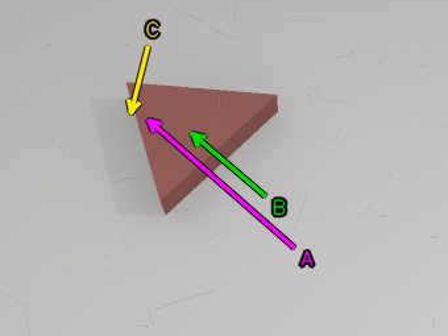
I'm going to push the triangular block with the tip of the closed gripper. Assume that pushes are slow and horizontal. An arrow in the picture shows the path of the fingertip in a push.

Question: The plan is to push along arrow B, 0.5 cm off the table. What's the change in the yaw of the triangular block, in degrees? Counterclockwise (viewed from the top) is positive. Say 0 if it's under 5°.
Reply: 0
